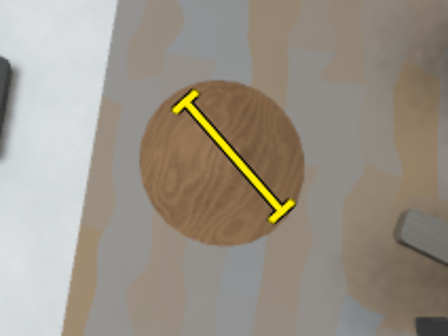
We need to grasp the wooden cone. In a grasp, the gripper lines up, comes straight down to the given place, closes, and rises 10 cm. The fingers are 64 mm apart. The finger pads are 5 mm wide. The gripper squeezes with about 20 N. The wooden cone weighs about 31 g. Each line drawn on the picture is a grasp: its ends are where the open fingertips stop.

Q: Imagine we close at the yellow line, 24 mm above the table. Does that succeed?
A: No.
